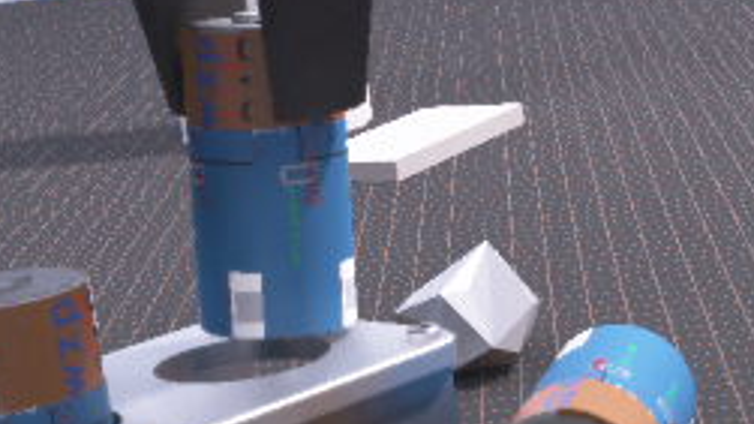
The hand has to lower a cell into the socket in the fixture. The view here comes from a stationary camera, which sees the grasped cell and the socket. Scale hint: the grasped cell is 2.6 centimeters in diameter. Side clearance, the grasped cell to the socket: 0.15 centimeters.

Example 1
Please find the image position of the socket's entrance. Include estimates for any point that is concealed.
(241, 358)
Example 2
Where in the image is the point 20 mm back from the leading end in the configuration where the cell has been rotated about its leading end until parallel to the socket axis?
(261, 206)
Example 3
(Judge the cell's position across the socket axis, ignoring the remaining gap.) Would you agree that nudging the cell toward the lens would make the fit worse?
No
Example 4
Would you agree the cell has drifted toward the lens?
No
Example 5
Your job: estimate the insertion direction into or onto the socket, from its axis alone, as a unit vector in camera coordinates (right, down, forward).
[0.11, 0.96, 0.25]
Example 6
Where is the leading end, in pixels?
(278, 324)
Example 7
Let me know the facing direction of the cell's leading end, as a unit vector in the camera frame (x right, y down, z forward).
[0.04, 0.98, 0.22]
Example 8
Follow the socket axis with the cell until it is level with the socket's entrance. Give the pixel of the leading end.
(280, 339)
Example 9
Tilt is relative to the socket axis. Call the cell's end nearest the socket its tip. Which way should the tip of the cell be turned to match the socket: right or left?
Right
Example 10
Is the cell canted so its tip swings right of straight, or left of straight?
Left
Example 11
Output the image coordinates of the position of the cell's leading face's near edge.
(281, 339)
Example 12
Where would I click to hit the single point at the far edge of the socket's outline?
(239, 338)
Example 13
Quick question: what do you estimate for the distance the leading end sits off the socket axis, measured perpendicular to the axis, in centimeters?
1.19
